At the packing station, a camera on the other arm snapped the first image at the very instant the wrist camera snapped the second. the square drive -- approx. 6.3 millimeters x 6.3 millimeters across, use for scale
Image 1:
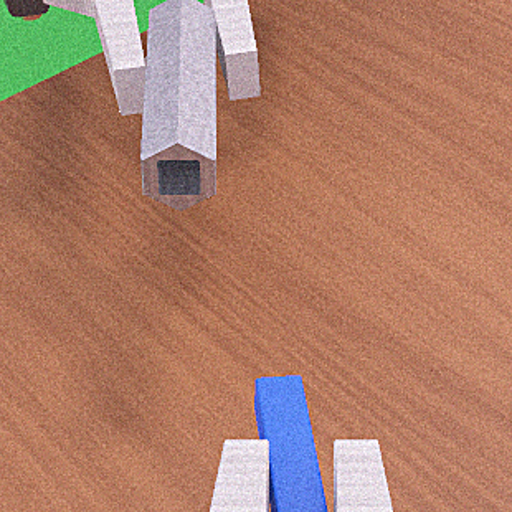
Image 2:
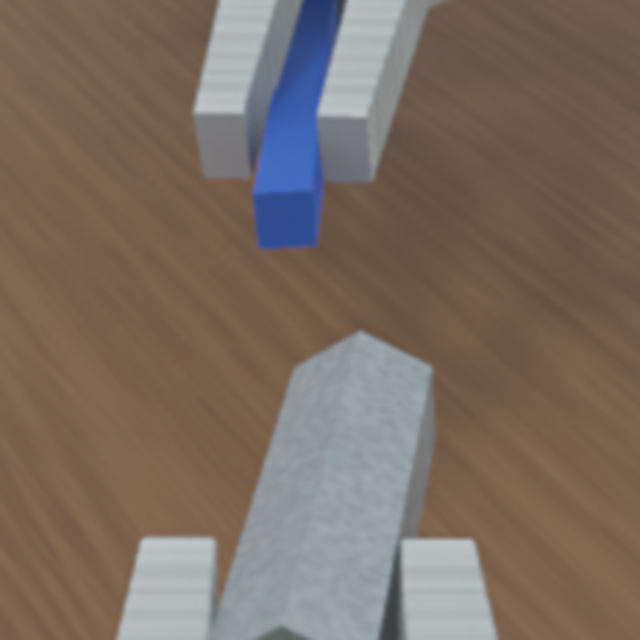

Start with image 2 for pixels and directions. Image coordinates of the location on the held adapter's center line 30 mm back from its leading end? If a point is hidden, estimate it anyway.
[320, 582]
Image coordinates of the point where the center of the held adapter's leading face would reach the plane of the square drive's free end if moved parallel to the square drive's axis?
[376, 195]
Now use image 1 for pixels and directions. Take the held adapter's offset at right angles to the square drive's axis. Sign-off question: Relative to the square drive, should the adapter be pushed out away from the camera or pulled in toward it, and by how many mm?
Out away from the camera, 3.3 mm
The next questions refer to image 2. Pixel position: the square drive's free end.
[285, 220]
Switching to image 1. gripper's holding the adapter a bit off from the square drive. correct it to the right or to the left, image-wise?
to the right
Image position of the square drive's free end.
[277, 393]
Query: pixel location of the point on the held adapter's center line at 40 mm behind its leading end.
[182, 46]
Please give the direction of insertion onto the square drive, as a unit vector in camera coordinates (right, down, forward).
[0.14, 0.73, -0.67]
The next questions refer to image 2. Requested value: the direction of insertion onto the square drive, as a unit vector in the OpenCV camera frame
[0.04, -0.50, 0.86]
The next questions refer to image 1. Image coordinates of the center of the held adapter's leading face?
[179, 177]
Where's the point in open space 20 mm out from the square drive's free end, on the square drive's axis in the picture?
[260, 298]
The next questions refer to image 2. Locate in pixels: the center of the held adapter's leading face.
[365, 401]
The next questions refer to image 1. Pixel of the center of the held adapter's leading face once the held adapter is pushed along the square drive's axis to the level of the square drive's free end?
[205, 386]
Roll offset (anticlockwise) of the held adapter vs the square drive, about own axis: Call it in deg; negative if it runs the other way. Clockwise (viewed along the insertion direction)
0
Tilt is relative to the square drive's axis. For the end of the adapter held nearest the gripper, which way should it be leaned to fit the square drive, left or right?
left
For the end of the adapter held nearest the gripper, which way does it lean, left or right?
right
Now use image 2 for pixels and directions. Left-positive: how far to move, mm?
9.4 mm
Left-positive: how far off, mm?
-9.4 mm
